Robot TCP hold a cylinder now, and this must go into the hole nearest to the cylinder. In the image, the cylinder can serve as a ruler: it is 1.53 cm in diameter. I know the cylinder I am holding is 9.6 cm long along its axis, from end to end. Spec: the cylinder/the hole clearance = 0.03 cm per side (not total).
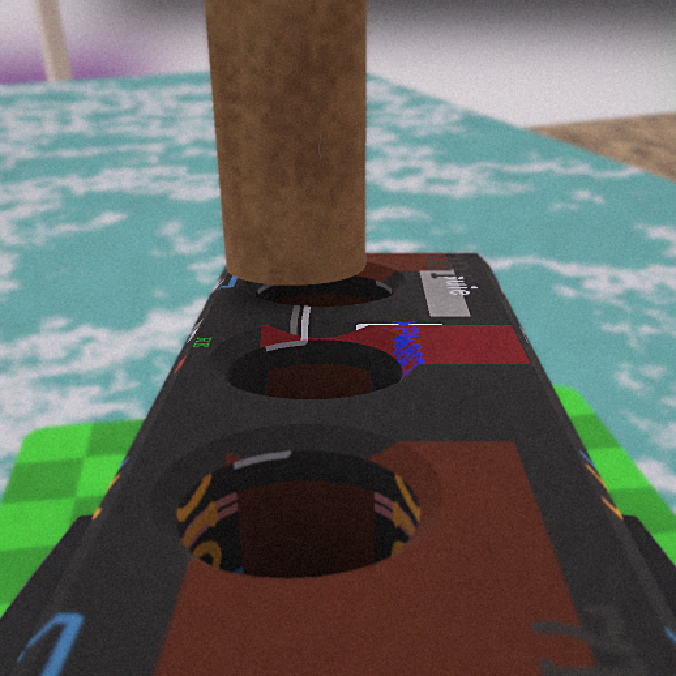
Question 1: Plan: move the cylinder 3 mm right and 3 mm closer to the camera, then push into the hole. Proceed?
Not yet. That move goes the wrong way. Shift the cylinder 3 mm right and 3 mm farther from the camera. Then guide it straight in.
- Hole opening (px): (324, 280)
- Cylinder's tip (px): (296, 264)
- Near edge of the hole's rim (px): (325, 302)
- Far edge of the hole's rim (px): (322, 261)
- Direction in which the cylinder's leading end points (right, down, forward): [0.00, 0.87, 0.50]
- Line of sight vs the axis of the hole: 74°
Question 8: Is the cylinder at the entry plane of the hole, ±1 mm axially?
No
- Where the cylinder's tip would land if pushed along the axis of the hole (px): (297, 289)
